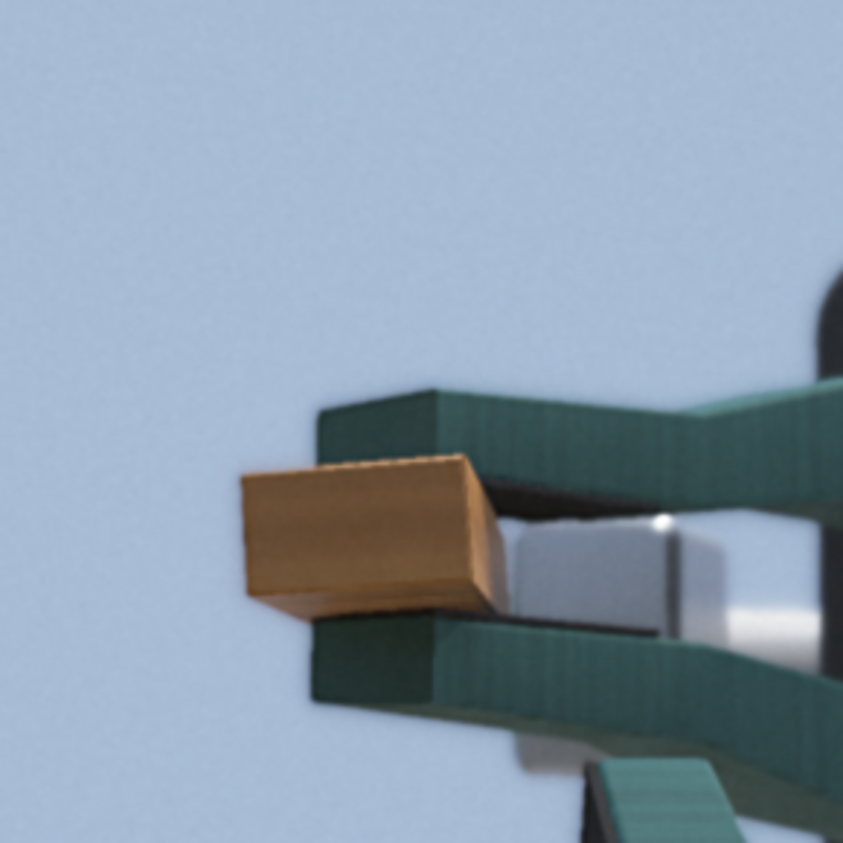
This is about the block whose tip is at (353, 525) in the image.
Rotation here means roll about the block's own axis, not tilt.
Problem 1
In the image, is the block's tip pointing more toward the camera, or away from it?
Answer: Toward
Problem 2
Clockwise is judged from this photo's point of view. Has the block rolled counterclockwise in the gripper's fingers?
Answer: Yes
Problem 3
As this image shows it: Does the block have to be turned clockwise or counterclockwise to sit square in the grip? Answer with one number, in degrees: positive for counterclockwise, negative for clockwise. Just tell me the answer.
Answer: -5
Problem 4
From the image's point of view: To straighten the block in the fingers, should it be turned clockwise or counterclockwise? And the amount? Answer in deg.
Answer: Clockwise, 5 degrees
